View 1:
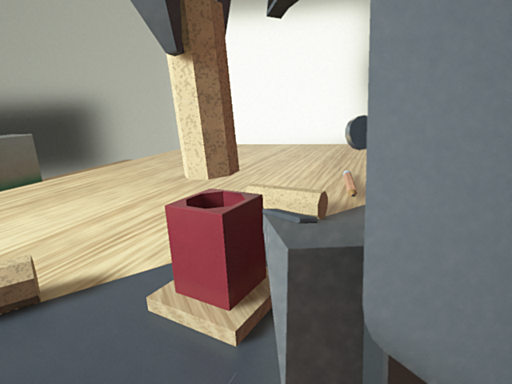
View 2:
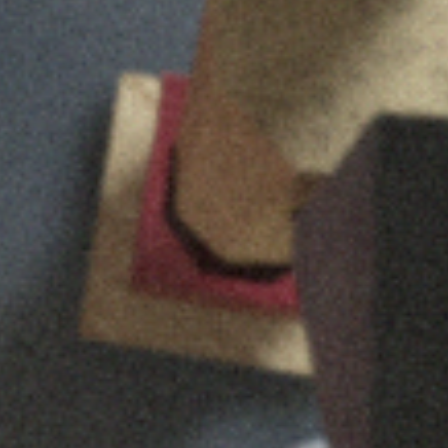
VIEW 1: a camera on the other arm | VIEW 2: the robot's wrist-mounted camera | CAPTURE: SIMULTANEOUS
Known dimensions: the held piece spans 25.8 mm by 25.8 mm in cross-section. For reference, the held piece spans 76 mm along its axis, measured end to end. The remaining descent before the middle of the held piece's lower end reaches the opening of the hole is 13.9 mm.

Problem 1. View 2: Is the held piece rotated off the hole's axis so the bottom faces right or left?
Left

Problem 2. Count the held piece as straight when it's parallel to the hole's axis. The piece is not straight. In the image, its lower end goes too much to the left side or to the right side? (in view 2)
left

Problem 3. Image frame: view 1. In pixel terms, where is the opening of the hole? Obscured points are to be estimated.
[215, 199]

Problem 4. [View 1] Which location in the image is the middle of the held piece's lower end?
[212, 173]

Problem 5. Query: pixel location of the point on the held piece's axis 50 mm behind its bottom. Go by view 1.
[198, 69]

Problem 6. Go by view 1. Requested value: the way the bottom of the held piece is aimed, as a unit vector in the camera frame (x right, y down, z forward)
[0.09, 0.96, 0.27]

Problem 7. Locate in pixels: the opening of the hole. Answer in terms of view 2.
[250, 195]

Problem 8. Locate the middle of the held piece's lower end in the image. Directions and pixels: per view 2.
[257, 179]

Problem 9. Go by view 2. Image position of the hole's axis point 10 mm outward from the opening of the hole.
[255, 186]

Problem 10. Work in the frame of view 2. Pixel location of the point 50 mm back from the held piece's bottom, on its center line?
[310, 100]

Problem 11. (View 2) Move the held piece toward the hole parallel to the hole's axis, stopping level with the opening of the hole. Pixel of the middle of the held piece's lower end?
[251, 191]

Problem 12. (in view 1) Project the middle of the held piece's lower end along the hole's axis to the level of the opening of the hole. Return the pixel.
[214, 199]

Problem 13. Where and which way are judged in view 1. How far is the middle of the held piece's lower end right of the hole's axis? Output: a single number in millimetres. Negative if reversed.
-0.3
